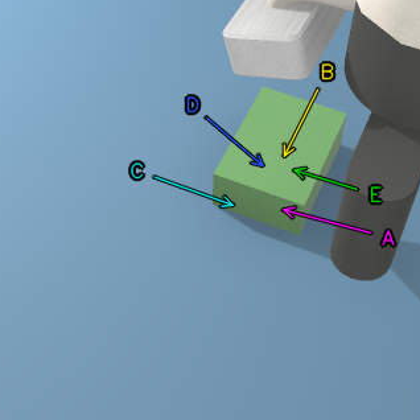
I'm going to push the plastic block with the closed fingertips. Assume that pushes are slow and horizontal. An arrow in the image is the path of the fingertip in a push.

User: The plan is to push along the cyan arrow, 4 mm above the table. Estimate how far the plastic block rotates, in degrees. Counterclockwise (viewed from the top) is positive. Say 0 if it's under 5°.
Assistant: 15
